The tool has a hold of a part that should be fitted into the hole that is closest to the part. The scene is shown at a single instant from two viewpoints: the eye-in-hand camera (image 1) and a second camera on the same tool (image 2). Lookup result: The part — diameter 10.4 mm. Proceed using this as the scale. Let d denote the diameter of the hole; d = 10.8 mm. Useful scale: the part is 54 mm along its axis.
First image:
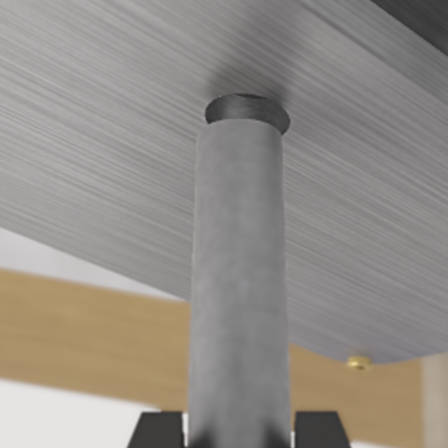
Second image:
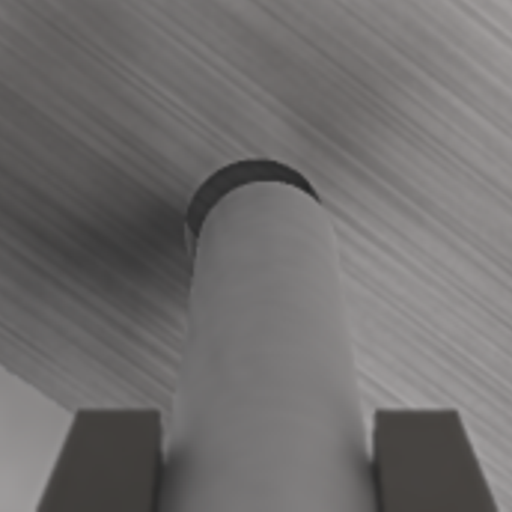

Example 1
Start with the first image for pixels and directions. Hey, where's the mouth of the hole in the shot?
(247, 119)
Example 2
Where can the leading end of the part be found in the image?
(239, 139)
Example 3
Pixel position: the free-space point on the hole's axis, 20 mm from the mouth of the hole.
(226, 269)
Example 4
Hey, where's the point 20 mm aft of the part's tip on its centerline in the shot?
(239, 304)
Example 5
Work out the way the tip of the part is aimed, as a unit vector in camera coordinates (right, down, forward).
[0.00, -0.86, 0.52]
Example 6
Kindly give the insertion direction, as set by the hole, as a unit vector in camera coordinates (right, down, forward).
[0.12, -0.80, 0.59]
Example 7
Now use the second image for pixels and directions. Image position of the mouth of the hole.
(254, 226)
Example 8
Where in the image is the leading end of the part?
(267, 250)
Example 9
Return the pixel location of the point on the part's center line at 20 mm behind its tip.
(267, 359)
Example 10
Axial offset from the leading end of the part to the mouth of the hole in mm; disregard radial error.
3.4 mm
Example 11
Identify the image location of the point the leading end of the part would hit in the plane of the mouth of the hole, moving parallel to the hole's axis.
(262, 232)
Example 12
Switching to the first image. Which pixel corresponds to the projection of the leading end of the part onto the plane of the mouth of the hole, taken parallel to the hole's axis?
(242, 116)
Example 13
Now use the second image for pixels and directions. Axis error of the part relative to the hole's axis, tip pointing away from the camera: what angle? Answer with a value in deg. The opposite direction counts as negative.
7
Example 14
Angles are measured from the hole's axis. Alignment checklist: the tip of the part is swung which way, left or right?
right
